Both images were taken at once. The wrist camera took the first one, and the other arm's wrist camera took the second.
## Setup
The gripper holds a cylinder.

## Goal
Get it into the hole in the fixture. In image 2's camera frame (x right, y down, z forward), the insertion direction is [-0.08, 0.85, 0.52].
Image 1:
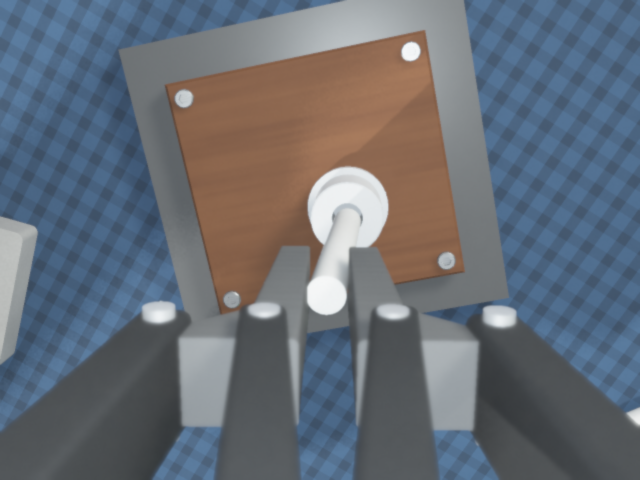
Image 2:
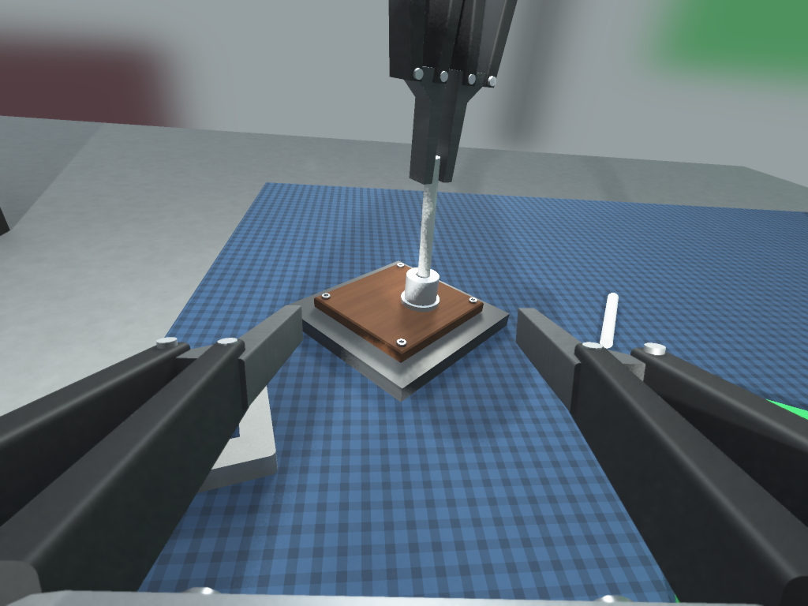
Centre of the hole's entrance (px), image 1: (347, 218)
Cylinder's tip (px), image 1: (347, 221)
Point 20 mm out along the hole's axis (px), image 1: (346, 233)
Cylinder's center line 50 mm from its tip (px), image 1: (334, 266)
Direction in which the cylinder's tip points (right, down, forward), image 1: [0.09, -0.23, 0.97]
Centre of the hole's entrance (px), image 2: (423, 274)
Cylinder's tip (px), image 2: (424, 273)
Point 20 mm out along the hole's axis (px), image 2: (426, 245)
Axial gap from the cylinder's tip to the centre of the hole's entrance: 1.2 mm
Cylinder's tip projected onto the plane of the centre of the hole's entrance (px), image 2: (423, 275)
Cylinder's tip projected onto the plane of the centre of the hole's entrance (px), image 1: (347, 220)
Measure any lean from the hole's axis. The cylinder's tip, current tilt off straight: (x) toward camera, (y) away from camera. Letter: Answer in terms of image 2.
y
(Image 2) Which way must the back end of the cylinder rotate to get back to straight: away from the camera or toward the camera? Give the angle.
Away from the camera, 2°
